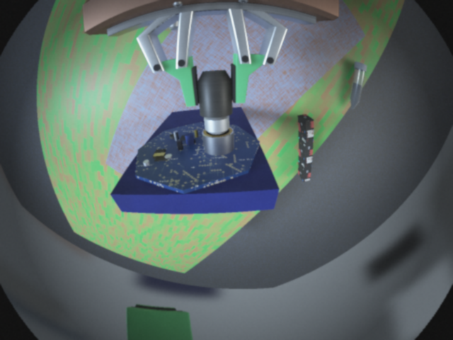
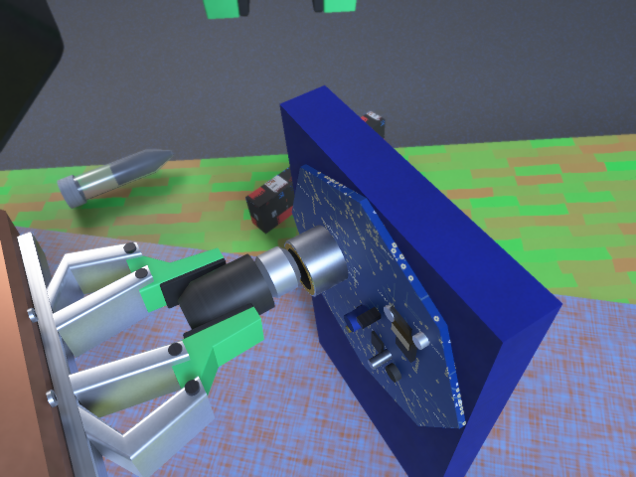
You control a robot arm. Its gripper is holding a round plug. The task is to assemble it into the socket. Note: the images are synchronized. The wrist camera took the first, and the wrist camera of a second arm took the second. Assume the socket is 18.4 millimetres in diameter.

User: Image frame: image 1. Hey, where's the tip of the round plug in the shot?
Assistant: x=217, y=130

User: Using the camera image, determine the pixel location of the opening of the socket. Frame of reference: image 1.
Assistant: x=217, y=130

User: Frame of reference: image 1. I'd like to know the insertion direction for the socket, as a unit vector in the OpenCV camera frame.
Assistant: [0.03, 0.80, 0.60]

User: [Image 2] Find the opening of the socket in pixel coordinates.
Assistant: x=299, y=269

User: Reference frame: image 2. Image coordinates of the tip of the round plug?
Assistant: x=292, y=263

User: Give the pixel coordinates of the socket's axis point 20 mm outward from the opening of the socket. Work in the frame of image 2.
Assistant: x=254, y=292

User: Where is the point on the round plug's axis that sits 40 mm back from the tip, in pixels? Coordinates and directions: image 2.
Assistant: x=197, y=313

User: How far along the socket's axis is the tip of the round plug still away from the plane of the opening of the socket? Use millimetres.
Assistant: 2 mm

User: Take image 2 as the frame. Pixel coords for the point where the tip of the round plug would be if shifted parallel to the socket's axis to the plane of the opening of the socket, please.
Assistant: x=298, y=261

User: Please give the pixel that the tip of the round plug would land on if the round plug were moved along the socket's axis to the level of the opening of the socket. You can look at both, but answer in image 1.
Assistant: x=217, y=133

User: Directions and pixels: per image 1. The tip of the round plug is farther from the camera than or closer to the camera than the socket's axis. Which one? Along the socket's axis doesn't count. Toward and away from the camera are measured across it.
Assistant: closer
